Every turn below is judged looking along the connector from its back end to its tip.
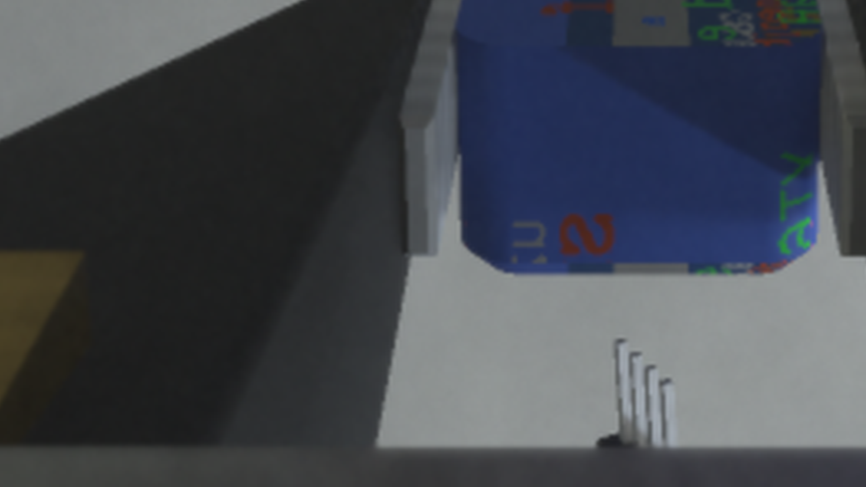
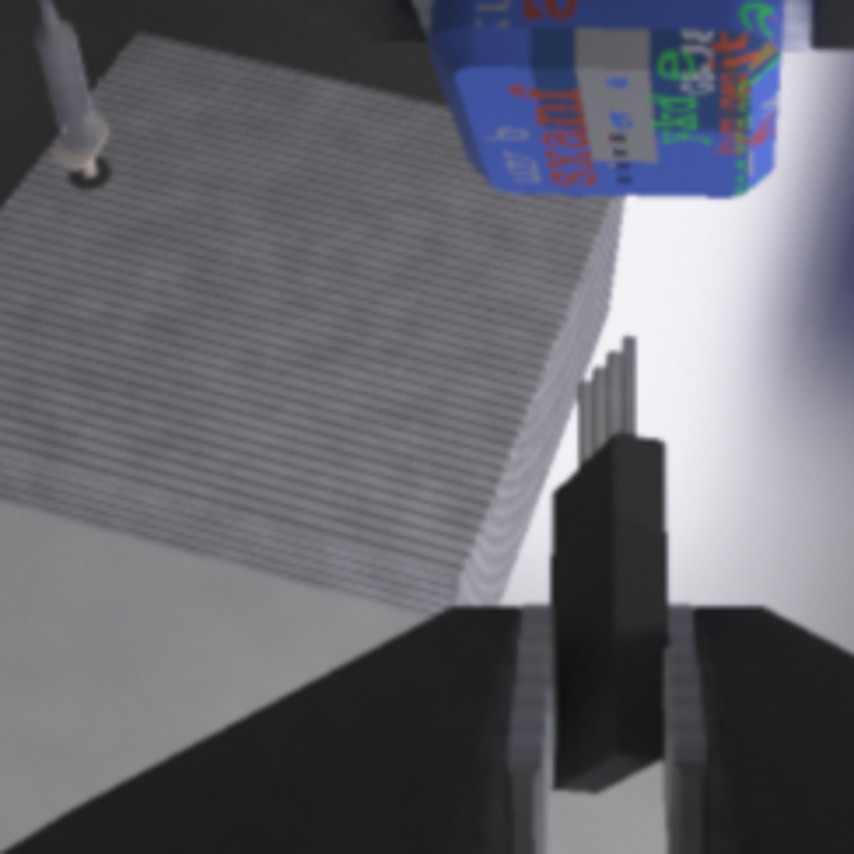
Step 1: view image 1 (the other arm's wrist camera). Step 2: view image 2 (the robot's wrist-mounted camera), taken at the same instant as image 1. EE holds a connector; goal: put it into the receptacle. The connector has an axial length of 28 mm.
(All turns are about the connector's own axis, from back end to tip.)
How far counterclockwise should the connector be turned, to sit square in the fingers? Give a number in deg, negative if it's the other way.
22
